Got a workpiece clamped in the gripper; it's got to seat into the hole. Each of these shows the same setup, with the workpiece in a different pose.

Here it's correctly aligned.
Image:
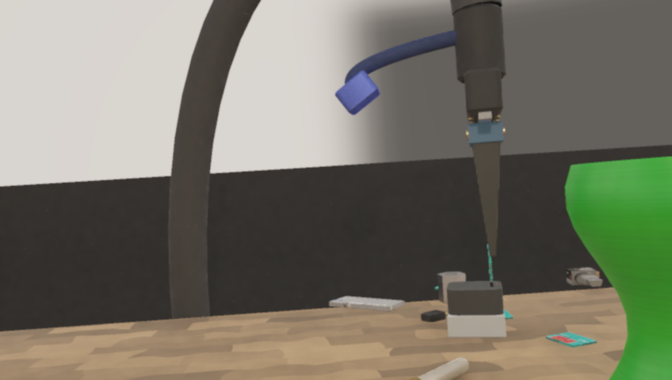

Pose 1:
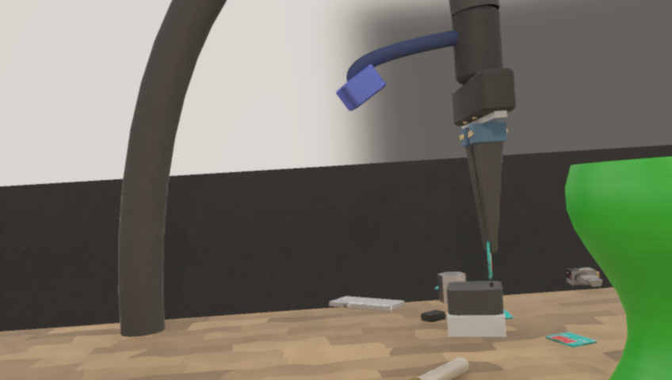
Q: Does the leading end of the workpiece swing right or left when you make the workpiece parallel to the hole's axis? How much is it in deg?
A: 0°
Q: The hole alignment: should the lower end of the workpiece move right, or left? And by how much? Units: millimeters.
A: right, 0.3 mm
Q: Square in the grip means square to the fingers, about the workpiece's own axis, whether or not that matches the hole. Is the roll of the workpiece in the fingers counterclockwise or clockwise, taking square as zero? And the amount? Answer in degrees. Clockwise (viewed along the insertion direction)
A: clockwise, 18°
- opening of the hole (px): [491, 284]
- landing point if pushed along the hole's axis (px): [491, 283]
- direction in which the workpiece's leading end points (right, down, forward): [0.06, 1.00, 0.00]

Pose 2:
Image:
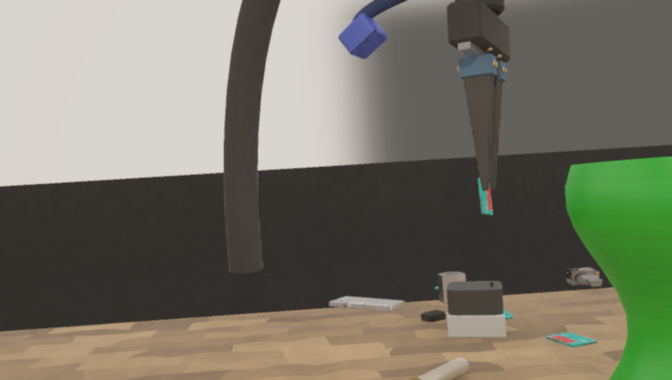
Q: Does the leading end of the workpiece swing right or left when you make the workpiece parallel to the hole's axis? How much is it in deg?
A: left, 2°
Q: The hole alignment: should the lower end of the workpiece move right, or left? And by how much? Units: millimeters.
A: left, 0.2 mm
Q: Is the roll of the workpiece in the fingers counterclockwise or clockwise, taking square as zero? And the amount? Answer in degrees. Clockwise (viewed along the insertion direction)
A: clockwise, 4°
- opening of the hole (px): [491, 284]
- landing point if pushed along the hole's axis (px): [491, 285]
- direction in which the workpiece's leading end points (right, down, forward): [0.07, 0.99, -0.14]

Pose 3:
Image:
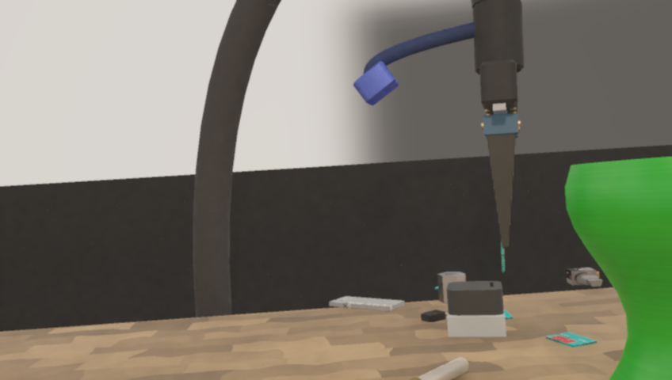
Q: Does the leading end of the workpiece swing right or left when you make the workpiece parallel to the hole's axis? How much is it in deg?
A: right, 2°
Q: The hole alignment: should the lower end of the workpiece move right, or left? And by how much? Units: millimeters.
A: left, 11.2 mm
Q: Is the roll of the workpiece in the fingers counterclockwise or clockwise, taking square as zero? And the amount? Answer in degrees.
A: 0°
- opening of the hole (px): [491, 284]
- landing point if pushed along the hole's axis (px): [504, 282]
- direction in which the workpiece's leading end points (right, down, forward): [0.04, 1.00, 0.01]

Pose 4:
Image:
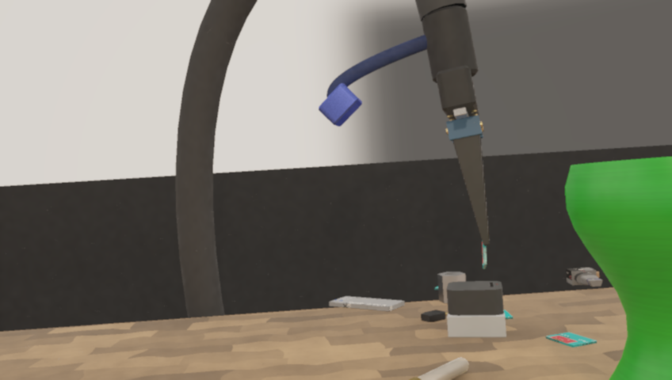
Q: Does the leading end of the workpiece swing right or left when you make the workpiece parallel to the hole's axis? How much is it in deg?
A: right, 1°
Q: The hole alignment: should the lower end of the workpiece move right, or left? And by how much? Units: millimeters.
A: right, 5.0 mm
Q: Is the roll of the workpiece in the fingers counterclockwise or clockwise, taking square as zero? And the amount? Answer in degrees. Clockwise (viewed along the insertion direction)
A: counterclockwise, 5°
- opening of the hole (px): [491, 284]
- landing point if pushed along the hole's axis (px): [485, 282]
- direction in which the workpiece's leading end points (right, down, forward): [-0.04, 0.95, -0.31]

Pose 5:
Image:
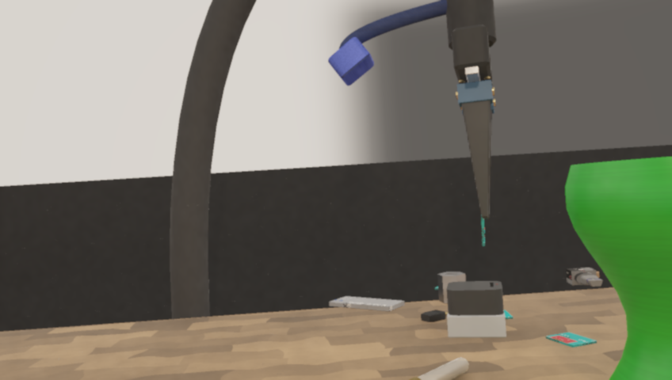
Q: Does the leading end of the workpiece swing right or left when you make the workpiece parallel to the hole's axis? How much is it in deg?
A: right, 1°
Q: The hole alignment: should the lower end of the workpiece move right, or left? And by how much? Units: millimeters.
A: right, 4.6 mm
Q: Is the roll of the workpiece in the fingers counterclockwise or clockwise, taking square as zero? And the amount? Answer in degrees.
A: counterclockwise, 2°
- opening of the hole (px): [491, 284]
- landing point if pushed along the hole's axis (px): [486, 285]
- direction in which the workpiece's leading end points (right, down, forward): [0.08, 0.98, 0.17]

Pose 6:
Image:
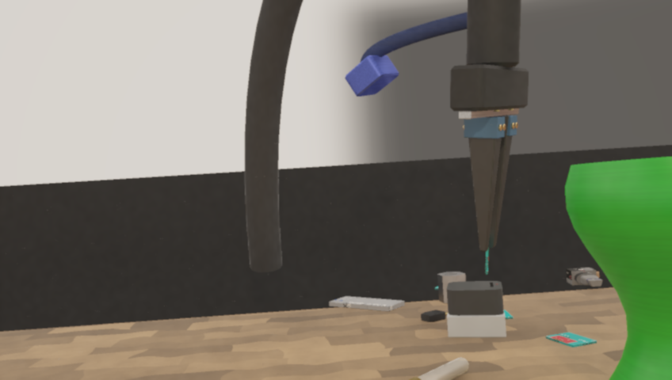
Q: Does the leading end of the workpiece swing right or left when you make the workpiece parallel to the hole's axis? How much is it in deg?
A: right, 5°
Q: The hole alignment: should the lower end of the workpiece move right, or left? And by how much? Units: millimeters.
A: right, 3.4 mm
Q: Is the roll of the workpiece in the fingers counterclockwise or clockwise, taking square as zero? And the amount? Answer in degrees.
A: counterclockwise, 20°
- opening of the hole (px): [491, 284]
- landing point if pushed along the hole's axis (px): [487, 284]
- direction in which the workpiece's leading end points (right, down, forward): [0.02, 0.99, 0.16]

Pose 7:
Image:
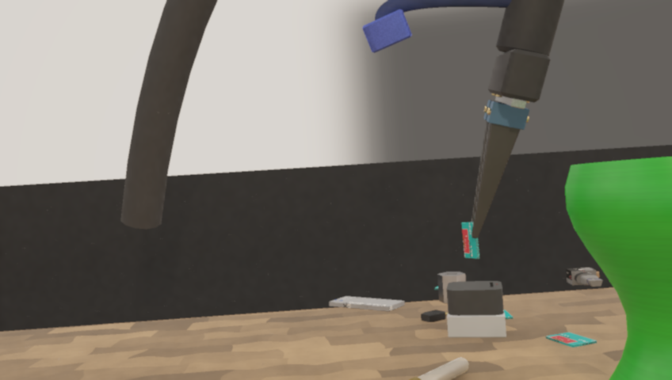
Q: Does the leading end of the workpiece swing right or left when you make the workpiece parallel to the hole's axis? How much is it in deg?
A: left, 1°
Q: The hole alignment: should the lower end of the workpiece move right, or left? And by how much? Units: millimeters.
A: right, 15.5 mm
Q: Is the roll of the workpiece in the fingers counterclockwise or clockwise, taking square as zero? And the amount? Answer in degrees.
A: counterclockwise, 25°
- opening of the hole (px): [491, 284]
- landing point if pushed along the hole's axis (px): [473, 287]
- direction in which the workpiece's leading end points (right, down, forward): [0.08, 1.00, -0.05]
